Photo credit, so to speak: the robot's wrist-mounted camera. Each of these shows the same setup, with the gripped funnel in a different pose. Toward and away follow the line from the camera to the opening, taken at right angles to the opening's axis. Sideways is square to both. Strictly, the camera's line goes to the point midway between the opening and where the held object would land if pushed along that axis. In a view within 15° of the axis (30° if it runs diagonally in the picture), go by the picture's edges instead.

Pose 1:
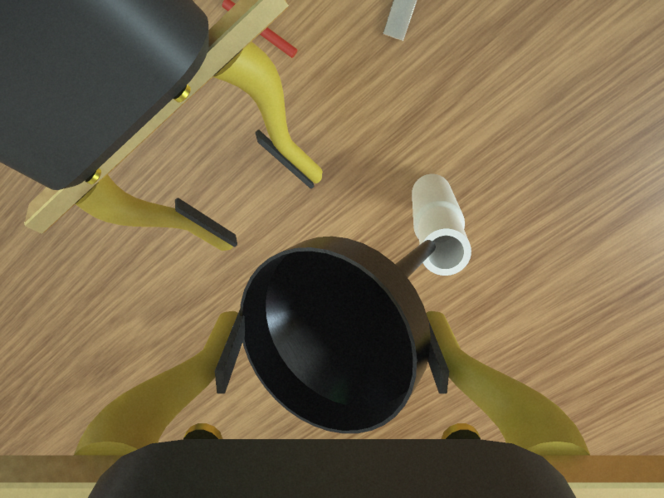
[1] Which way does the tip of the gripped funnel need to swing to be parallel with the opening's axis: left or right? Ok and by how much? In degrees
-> Left, 18 deg
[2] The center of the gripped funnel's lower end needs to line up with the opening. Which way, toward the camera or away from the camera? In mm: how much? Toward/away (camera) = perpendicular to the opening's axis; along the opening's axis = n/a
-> Away, 5.6 mm
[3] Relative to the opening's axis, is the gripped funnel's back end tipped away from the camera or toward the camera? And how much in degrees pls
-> Toward, 6 deg
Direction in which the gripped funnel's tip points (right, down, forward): [0.46, -0.26, 0.85]
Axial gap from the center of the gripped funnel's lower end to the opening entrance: 5.8 mm

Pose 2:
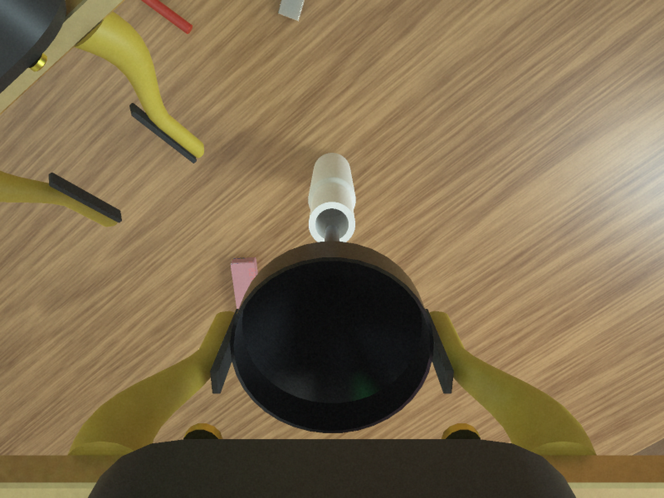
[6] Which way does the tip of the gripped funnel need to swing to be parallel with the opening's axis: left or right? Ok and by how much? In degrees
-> 0 deg
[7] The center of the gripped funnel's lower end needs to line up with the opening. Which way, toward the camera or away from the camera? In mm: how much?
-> Away, 0.7 mm
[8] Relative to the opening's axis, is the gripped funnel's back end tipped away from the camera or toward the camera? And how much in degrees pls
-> 0 deg
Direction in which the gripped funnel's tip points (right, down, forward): [0.00, -0.34, 0.94]
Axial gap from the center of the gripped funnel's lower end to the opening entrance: 11.1 mm

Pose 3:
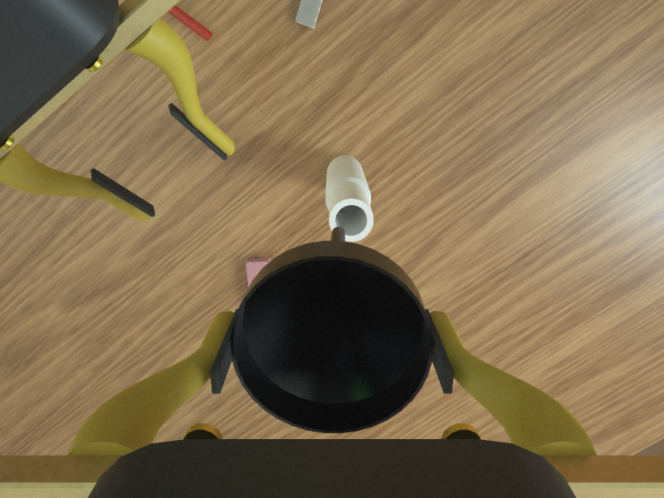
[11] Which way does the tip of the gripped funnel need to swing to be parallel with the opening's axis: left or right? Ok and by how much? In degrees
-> Left, 2 deg
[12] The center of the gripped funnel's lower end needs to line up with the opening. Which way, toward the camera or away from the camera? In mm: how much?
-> Away, 1.5 mm
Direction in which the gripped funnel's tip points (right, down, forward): [0.03, -0.34, 0.94]
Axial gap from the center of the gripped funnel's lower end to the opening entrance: 20.9 mm

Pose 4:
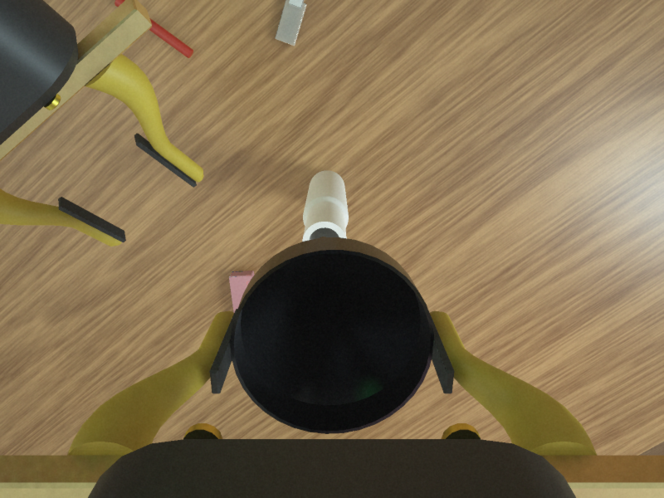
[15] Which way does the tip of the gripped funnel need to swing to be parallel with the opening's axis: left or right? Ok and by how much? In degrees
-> Right, 2 deg
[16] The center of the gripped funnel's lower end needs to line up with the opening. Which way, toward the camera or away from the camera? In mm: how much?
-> Away, 6.3 mm
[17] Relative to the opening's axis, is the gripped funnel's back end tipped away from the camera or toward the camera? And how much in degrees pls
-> Toward, 3 deg
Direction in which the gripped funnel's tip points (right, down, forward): [-0.04, -0.28, 0.96]
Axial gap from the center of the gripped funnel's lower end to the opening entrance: 18.8 mm

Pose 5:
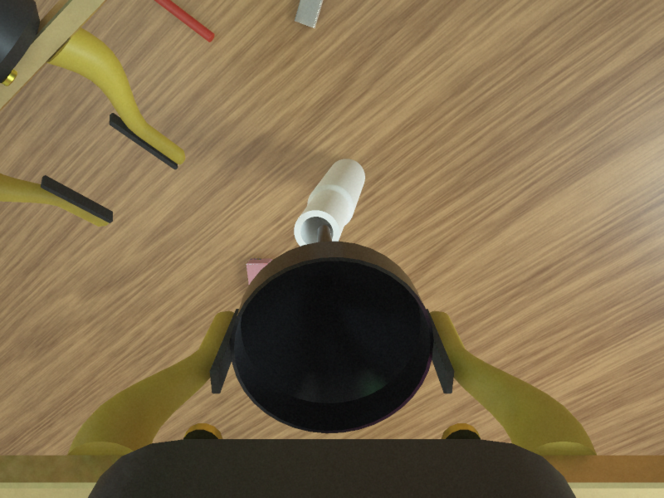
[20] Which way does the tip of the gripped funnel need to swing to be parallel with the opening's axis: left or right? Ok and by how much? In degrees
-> Right, 9 deg
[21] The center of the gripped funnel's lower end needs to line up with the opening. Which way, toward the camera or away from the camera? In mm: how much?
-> Away, 5.9 mm
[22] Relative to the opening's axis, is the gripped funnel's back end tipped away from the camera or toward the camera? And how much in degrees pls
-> Toward, 5 deg
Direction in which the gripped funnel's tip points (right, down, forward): [-0.04, -0.34, 0.94]
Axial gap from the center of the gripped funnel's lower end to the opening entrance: 10.7 mm

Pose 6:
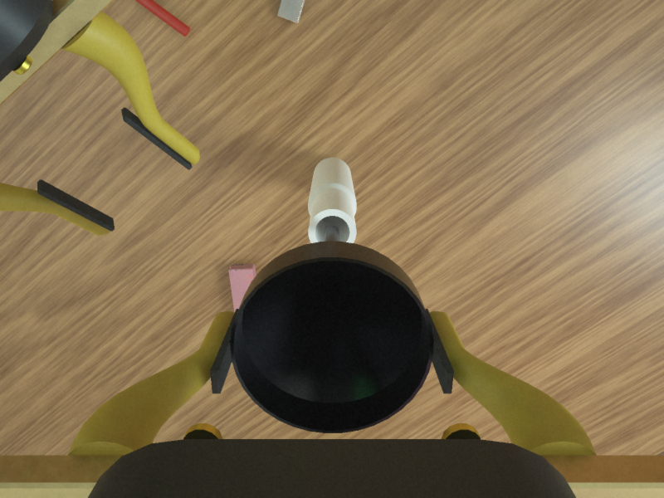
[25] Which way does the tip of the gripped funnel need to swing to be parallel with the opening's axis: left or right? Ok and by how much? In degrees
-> 0 deg
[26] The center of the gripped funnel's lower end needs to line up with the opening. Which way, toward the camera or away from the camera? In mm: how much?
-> Away, 1.7 mm
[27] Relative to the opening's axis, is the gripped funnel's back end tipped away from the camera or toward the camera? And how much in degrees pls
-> 0 deg
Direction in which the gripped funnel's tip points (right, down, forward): [0.00, -0.34, 0.94]
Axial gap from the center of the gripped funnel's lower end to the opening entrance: 4.2 mm

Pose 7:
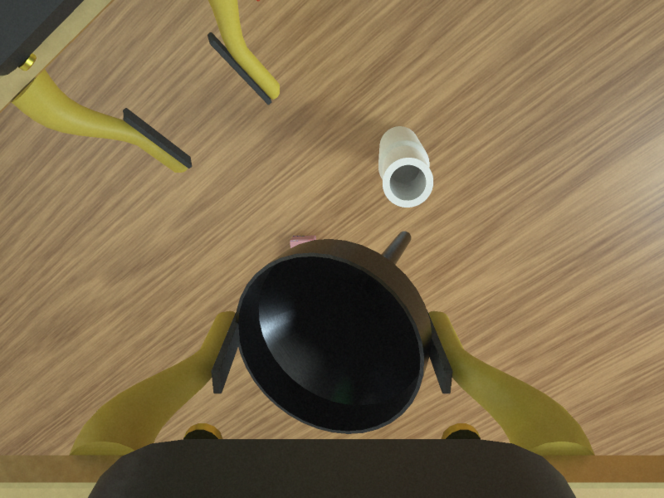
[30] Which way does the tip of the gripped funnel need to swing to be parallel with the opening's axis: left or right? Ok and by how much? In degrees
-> Left, 14 deg
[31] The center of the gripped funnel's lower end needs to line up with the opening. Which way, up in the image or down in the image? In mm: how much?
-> Up, 19.7 mm
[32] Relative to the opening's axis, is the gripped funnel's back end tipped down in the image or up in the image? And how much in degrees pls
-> 0 deg
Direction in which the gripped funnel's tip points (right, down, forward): [0.35, -0.31, 0.89]
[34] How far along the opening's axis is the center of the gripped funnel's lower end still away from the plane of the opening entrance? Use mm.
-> Can't tell exactly when looking along the axis: probably 0 to 15 mm. A look from the side would settle it.
